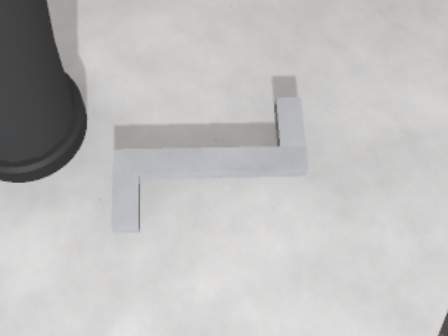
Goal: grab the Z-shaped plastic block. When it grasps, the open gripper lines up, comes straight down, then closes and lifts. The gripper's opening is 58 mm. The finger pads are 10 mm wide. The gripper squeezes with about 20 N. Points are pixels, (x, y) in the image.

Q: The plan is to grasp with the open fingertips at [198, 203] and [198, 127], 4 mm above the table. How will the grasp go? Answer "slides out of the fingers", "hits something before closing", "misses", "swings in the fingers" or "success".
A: success
